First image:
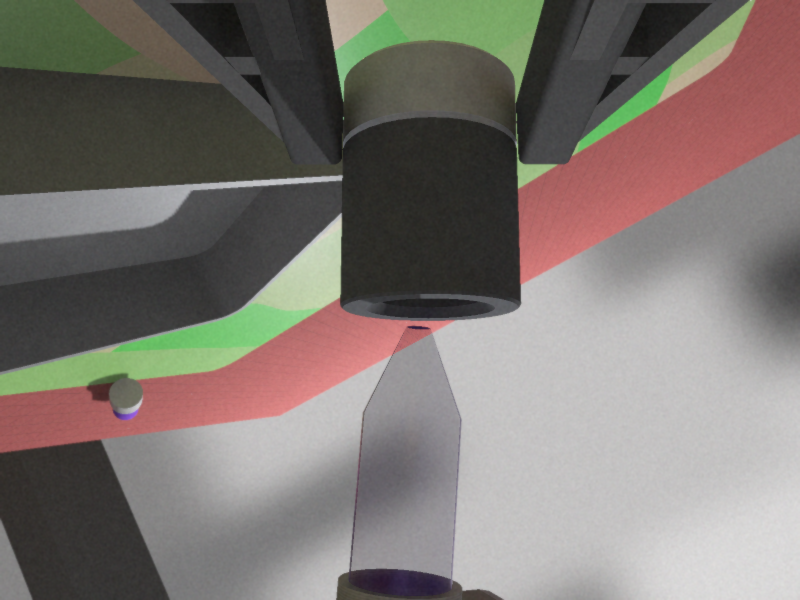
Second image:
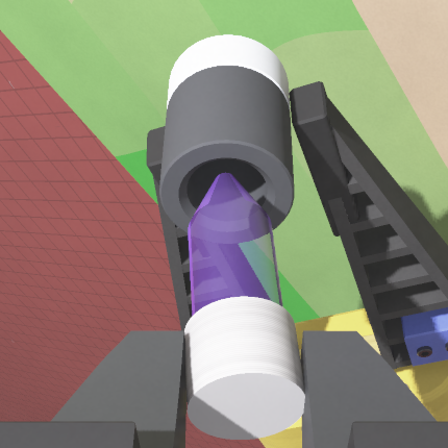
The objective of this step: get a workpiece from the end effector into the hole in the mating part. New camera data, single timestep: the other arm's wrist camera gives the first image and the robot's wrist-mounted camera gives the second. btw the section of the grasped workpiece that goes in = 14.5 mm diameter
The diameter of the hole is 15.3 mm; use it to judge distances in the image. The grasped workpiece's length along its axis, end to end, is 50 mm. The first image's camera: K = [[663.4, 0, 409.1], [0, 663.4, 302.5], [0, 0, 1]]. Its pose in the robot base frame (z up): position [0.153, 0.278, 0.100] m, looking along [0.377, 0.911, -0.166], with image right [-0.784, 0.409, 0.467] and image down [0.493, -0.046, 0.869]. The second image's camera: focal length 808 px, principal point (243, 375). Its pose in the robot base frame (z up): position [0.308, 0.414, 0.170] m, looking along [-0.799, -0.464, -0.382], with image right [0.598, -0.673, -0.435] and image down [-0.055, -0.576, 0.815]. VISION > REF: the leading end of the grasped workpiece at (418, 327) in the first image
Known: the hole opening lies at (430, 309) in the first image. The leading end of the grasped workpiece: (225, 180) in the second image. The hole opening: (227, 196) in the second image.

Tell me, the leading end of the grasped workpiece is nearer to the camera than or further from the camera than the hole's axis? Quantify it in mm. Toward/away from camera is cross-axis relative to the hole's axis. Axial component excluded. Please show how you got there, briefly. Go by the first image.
The first image: tip at (418, 327), hole at (430, 309)
The second image: tip at (225, 180), hole at (227, 196)
Let g be the gap along the axis, d the offset away from the first image's camera, and s the offset to the right in the first image
s ≈ -1.7 mm
In the first image it looks 2.7 mm out along the axis: 0.99 g + 0.15 d = 2.7
In the second image it looks -2.9 mm out along the axis: 0.66 g - 0.7 d + 0.28 s = -2.9
Solving: g = 1.9 mm, d = 5.3 mm
So: Further, 5.3 mm
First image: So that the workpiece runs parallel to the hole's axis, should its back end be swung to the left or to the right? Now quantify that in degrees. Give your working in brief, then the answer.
Tip at (418, 327)
30 mm back along its center line: (403, 538)
If it were straight, that would be at (419, 538)
The difference has a component of 15.6 px to the left
At about 7.09 px/mm, that's 15.6 / 7.09 = 2.2 mm
Its back end leans asin(2.2 / 30) = 4° that way, so its tip points to the right
So: Right, 4°
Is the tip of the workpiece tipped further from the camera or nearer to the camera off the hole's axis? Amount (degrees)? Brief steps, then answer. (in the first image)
If it were straight, the workpiece would be seen about 83° from end-on
It's seen about 81° from end-on
Its back end leans 83 - 81 = 2° nearer to the camera, so its tip points further from the camera
So: Further, 2°
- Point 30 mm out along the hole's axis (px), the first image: (431, 530)
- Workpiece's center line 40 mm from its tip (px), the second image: (241, 355)
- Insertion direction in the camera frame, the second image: [0.00, -0.81, 0.59]
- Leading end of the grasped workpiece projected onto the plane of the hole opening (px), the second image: (225, 173)
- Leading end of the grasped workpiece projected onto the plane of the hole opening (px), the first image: (418, 314)
